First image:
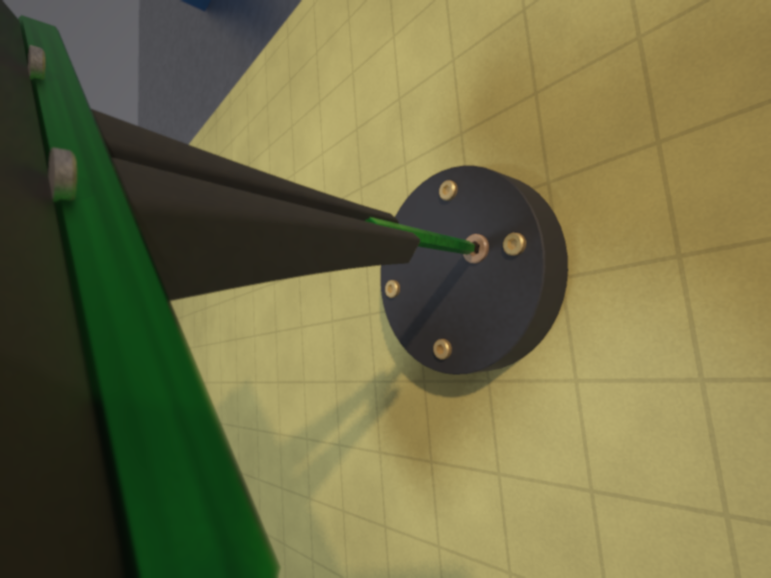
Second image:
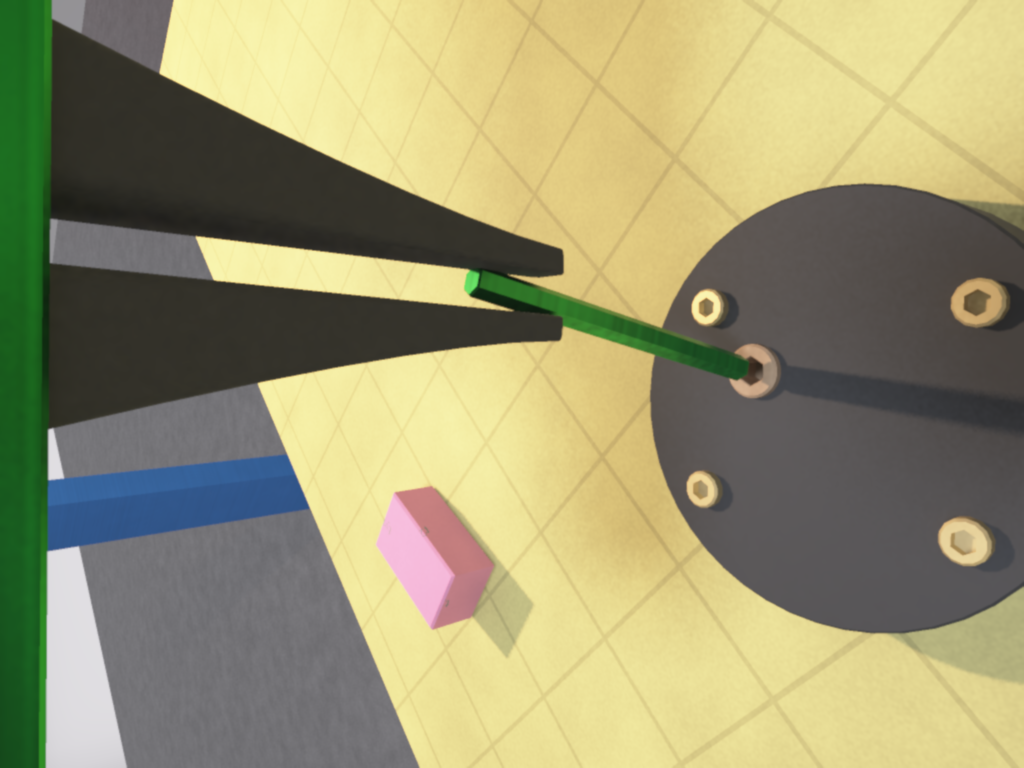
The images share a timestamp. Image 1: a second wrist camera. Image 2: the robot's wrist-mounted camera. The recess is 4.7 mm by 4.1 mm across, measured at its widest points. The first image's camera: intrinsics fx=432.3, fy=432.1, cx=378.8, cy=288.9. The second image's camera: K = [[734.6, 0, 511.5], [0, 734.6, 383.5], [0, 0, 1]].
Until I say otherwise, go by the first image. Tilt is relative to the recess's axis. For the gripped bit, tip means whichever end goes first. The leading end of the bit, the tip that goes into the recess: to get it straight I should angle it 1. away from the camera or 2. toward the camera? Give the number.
2
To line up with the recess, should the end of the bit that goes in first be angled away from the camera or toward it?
toward
